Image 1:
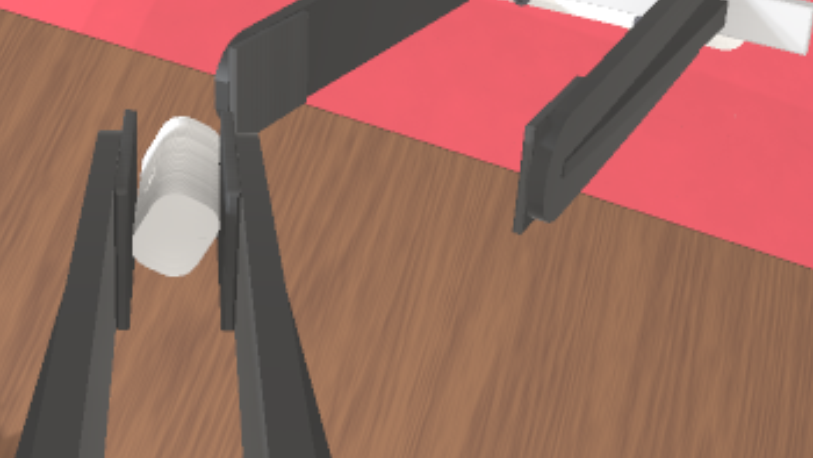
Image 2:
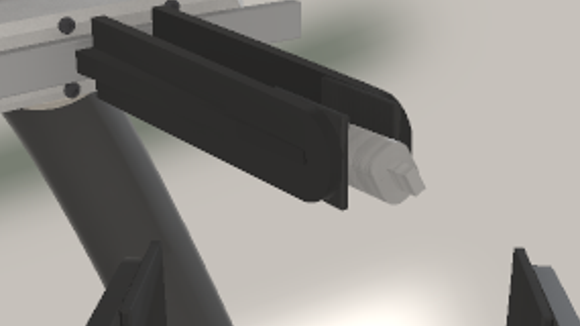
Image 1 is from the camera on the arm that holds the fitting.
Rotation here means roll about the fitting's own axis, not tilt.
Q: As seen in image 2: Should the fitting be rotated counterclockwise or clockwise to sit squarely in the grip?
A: clockwise
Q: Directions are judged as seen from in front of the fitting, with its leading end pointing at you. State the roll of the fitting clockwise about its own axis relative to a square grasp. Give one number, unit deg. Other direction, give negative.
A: -28
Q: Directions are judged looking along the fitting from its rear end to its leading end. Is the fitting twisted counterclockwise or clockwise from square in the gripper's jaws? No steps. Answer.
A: clockwise
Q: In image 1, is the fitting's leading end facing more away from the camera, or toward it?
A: away
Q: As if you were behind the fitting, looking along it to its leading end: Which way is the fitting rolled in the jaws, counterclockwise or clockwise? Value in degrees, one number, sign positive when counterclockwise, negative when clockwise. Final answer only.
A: -28
